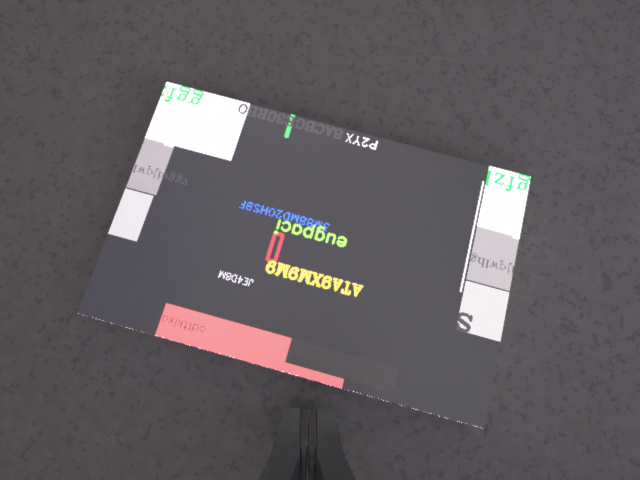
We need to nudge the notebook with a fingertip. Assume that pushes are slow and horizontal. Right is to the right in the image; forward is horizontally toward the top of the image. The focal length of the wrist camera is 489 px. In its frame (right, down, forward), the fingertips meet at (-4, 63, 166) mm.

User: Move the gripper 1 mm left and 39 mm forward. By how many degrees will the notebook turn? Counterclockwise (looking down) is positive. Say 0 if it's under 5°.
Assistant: 0
